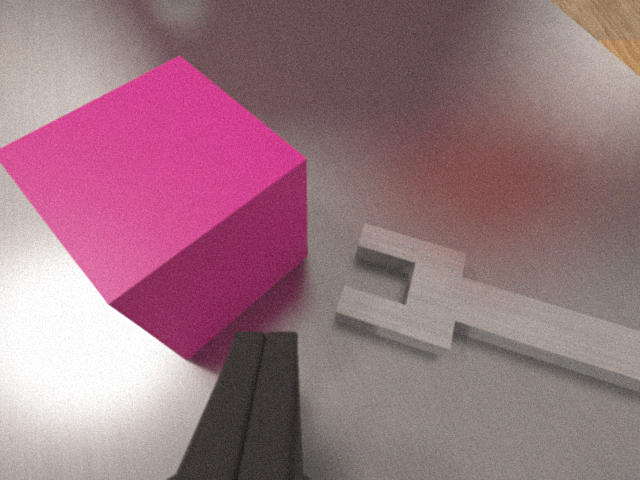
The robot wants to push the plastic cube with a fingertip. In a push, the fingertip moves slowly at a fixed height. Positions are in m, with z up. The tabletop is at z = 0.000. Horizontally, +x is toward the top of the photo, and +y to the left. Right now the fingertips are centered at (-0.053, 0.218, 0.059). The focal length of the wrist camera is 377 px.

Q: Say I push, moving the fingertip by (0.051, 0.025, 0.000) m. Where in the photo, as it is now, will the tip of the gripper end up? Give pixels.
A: (195, 181)

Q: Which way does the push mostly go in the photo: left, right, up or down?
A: up

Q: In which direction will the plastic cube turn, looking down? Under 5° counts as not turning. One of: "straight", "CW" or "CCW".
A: CCW

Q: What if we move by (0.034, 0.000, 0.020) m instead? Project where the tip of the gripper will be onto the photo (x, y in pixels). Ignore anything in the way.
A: (269, 189)
